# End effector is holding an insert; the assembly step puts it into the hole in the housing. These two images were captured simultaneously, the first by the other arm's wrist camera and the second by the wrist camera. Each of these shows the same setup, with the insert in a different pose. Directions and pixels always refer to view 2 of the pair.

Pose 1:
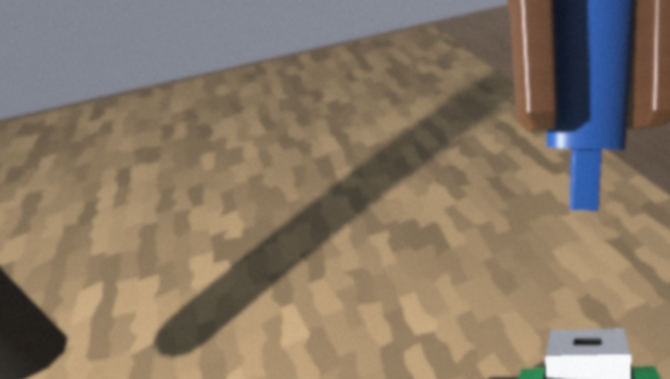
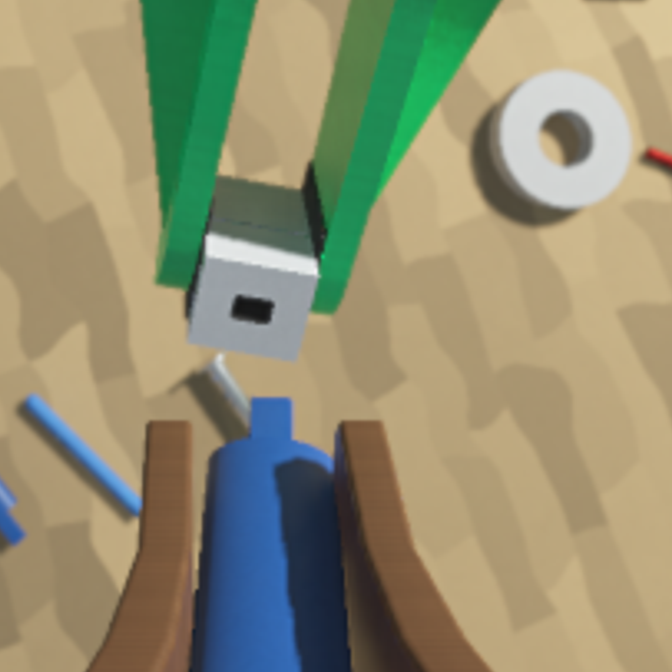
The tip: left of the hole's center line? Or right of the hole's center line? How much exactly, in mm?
1.2 mm right

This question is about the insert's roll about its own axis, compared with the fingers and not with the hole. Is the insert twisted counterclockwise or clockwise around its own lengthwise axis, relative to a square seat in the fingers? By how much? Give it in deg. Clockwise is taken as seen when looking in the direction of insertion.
0 deg

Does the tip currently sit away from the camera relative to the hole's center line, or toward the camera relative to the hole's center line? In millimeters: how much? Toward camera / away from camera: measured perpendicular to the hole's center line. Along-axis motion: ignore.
3.2 mm toward

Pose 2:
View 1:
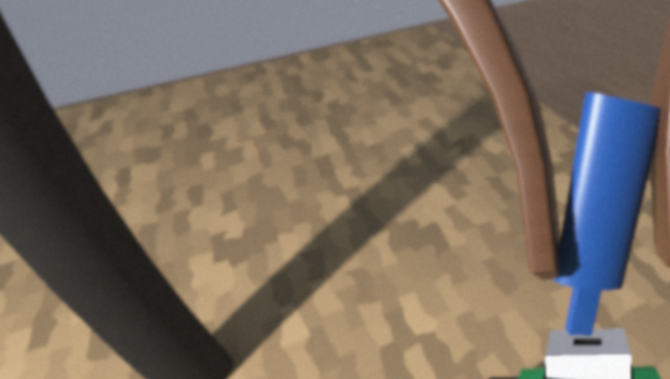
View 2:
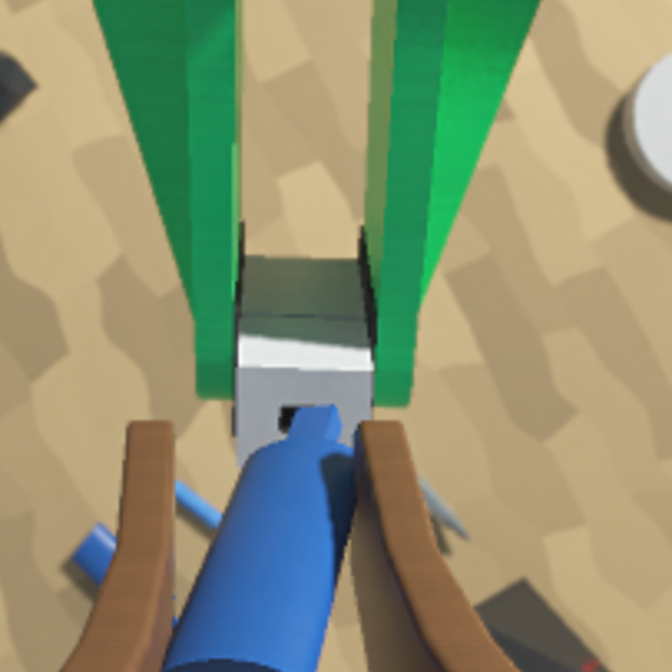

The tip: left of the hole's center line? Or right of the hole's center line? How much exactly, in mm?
1.8 mm right

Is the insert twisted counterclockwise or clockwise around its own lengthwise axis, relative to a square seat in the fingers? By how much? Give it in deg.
17 deg counterclockwise

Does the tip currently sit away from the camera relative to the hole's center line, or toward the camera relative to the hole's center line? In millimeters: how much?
2.5 mm toward

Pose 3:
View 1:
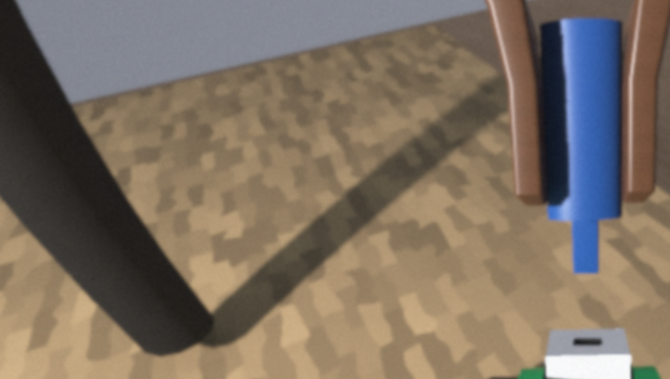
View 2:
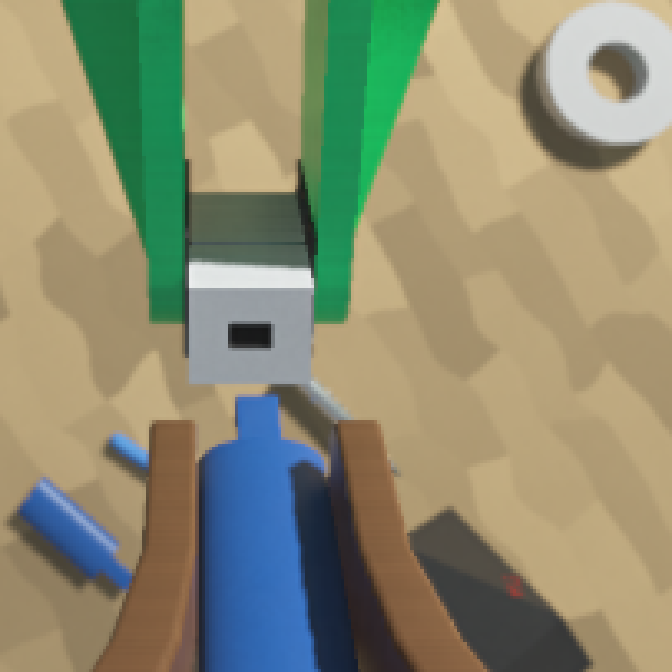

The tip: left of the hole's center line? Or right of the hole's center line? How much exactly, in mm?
0.0 mm

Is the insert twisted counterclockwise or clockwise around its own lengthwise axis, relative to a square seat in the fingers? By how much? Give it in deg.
0 deg

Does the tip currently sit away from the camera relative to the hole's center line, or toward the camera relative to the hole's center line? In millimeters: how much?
0.0 mm

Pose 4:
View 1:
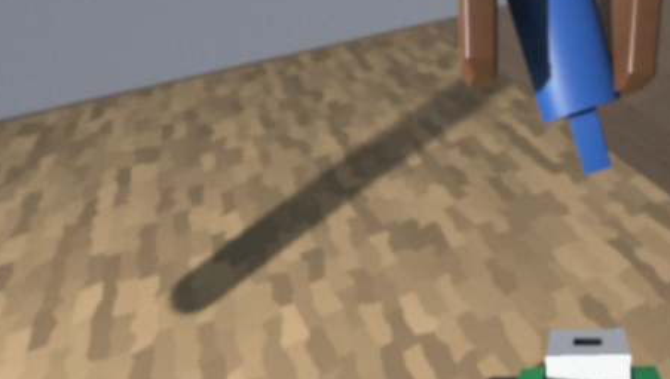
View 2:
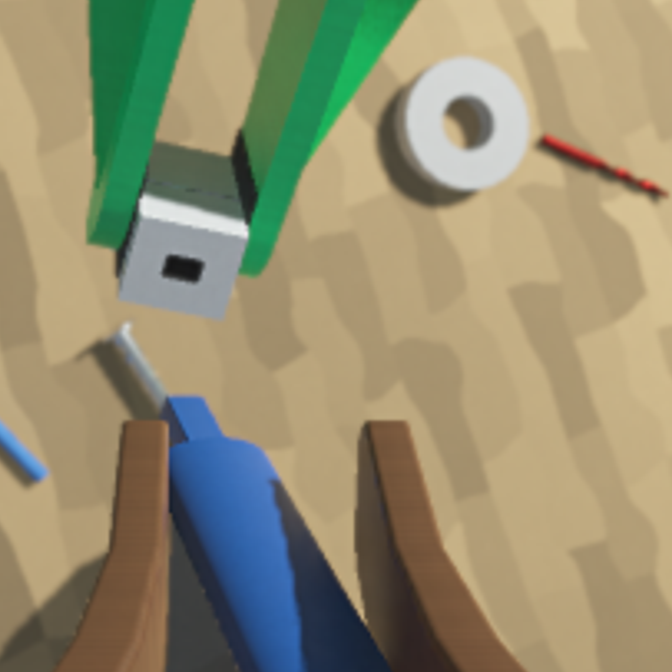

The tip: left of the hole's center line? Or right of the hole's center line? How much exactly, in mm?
1.9 mm left

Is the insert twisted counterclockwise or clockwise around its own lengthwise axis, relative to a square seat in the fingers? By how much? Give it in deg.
17 deg clockwise

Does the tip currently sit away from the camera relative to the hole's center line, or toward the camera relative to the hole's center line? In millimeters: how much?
1.9 mm toward

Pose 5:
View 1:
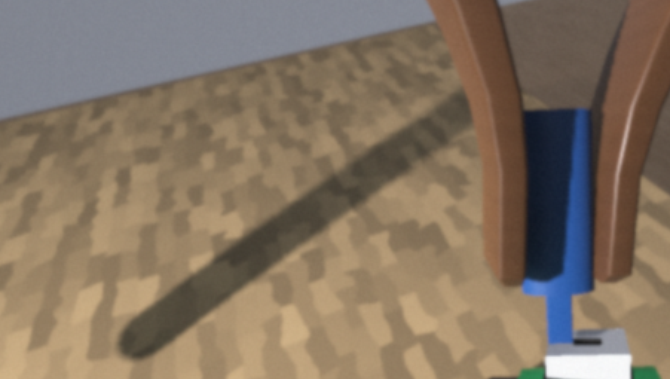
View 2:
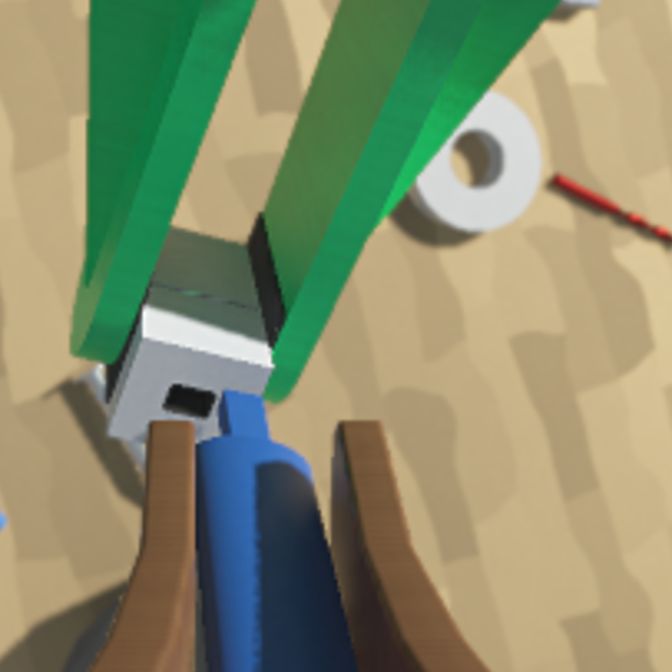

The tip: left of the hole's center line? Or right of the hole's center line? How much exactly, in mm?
5.5 mm right

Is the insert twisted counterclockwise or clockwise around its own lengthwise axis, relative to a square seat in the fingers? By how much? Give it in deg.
16 deg clockwise
